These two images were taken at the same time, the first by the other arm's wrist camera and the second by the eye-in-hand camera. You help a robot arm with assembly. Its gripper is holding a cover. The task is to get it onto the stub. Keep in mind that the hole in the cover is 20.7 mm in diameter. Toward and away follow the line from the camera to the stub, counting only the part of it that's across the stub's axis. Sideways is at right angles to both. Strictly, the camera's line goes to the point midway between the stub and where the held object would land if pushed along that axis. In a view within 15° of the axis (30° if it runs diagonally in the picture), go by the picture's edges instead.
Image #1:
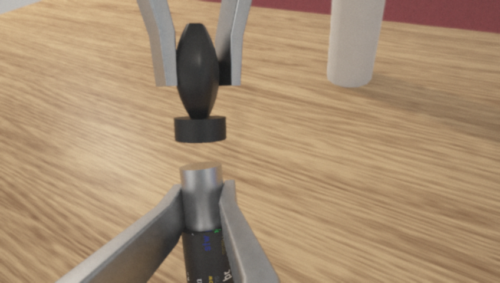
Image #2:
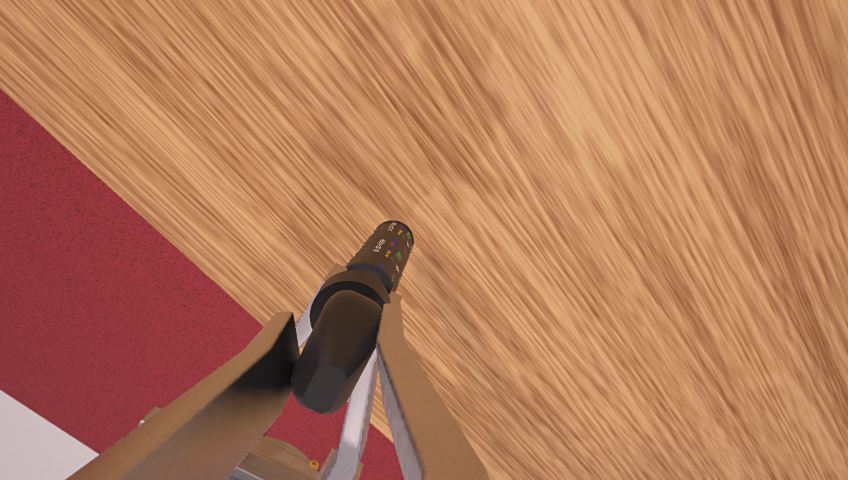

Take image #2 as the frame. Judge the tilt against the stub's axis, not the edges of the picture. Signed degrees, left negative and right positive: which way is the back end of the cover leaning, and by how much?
+4°
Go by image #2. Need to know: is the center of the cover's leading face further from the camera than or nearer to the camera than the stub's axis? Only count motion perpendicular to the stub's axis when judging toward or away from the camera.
nearer
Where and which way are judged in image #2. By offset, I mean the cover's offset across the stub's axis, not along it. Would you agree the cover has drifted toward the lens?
Yes
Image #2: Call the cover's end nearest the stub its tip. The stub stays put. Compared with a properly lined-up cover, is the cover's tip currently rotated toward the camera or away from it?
The tip is rotated 2° toward the camera.
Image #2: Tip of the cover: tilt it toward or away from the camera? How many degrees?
Away, 2°
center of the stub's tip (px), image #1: (200,165)
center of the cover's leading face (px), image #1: (200,139)
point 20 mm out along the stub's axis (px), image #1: (196,124)
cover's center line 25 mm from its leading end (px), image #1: (199,88)
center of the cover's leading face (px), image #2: (353,305)
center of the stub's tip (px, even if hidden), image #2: (350,314)
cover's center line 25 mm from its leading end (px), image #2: (342,336)
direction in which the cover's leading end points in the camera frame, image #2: [0.01, -0.26, 0.97]
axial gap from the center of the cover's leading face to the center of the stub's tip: 11.9 mm
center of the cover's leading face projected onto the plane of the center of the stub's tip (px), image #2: (359,295)
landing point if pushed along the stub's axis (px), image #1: (203,162)
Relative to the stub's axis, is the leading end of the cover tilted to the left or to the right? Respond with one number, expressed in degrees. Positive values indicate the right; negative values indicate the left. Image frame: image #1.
-4
